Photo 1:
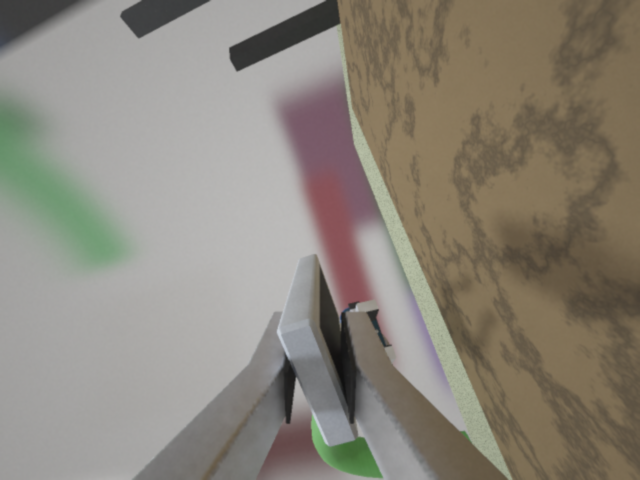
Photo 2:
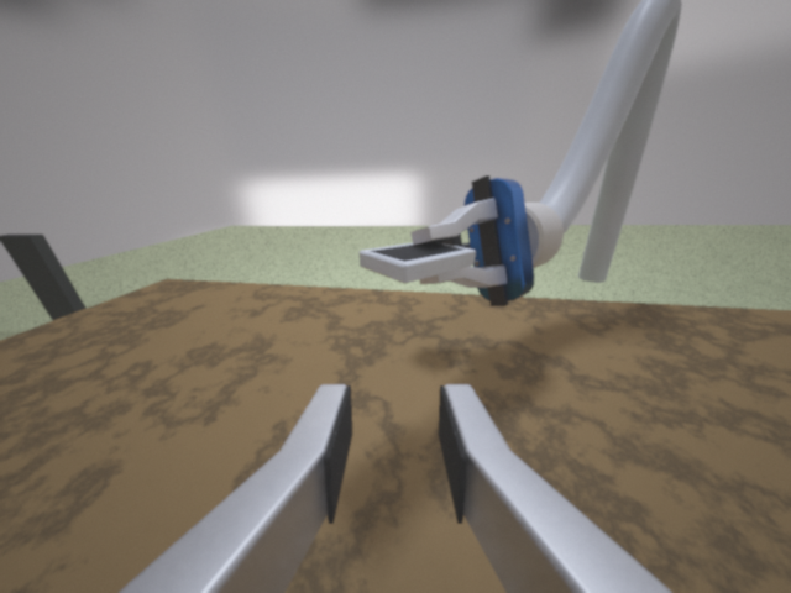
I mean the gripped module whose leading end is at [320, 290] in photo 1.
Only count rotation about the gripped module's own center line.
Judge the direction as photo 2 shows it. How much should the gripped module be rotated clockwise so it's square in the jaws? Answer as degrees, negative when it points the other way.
-19
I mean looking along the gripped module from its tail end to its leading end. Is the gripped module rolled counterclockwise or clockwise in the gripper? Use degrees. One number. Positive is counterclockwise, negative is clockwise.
19
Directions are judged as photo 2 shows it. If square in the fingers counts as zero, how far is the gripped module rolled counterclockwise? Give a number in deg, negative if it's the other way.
-19
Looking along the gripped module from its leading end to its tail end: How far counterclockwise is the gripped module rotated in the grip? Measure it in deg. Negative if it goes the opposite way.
-19
